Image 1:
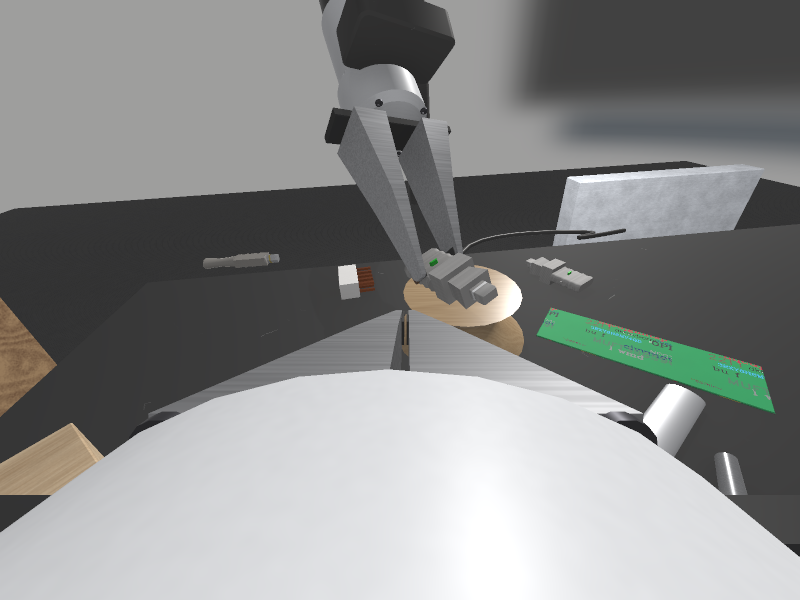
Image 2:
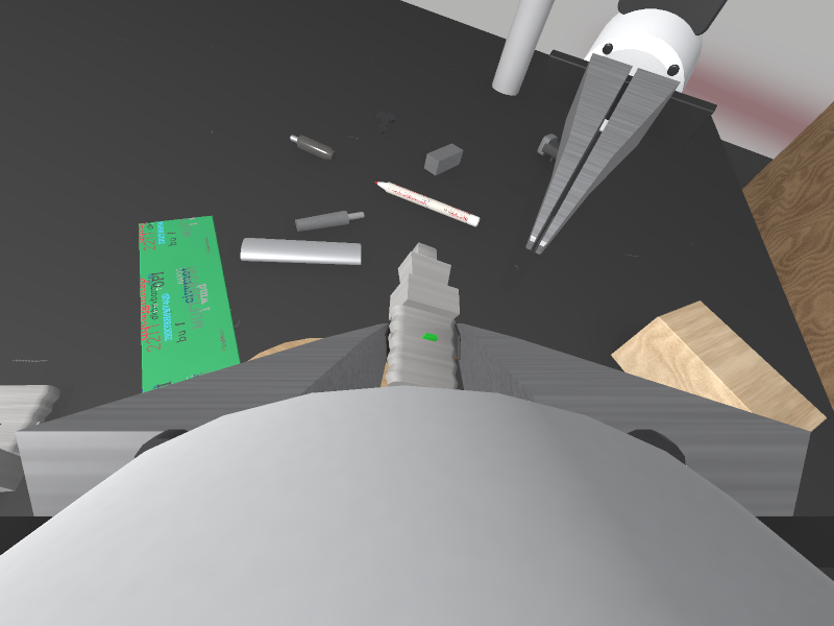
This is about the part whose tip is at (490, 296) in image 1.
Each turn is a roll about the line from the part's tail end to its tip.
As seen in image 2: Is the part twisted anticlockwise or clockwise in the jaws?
clockwise

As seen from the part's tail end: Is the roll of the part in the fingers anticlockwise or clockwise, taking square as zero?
clockwise

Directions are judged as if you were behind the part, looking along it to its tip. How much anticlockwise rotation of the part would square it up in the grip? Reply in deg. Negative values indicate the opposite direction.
28
